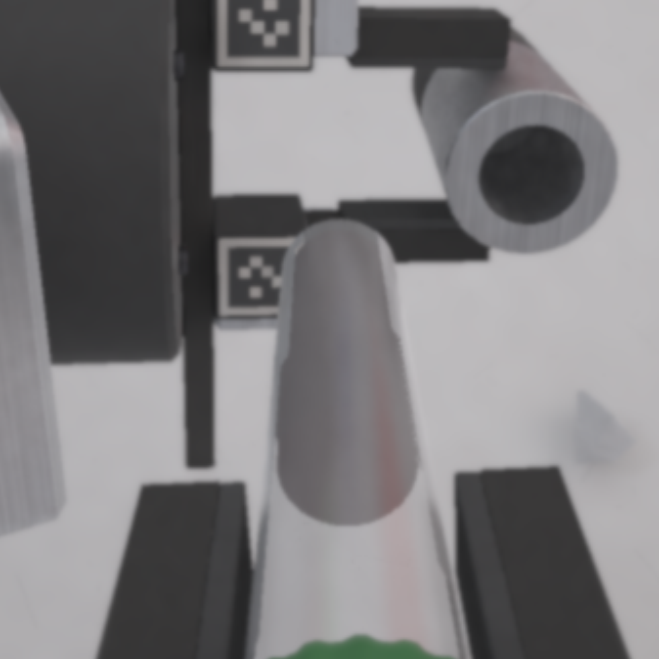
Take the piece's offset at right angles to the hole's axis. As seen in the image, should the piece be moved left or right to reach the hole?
Right
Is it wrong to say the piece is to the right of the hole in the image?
Yes
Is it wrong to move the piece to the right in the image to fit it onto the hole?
No
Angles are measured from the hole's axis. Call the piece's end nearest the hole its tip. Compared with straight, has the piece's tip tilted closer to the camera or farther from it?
Farther from the camera.
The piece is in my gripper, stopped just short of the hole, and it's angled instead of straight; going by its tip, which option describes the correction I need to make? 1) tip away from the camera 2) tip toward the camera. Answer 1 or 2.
2
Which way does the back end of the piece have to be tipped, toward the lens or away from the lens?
Away from the lens
